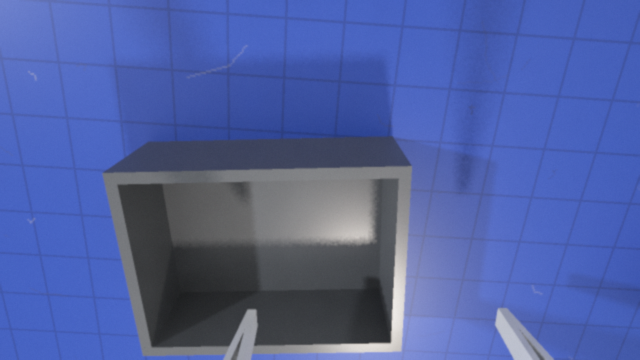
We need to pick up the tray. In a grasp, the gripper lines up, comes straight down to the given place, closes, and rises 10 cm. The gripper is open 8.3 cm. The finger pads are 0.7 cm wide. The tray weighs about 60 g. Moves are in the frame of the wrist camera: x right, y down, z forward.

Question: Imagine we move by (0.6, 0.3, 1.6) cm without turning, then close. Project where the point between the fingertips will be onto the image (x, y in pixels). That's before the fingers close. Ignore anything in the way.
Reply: (387, 311)

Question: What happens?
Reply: It's held firmly, and lifts cleanly.
